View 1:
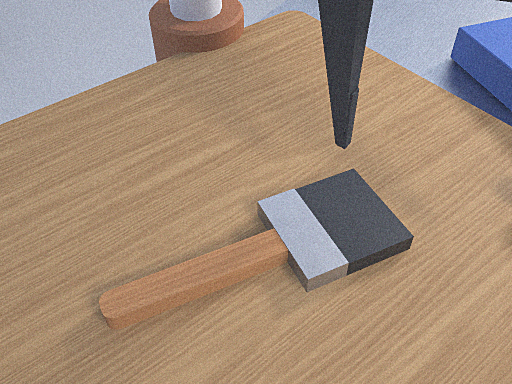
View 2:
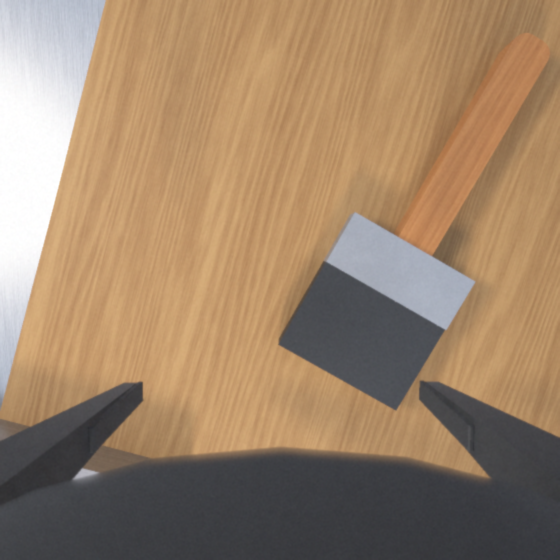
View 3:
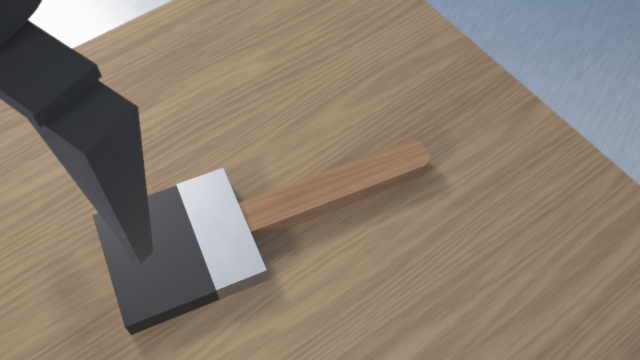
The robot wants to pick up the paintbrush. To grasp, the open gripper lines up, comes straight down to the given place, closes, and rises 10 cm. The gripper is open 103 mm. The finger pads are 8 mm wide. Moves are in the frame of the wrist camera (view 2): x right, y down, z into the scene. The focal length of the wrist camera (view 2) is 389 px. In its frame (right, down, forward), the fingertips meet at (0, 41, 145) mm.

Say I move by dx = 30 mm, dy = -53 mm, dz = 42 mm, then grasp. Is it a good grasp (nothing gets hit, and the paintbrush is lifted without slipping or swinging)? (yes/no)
yes
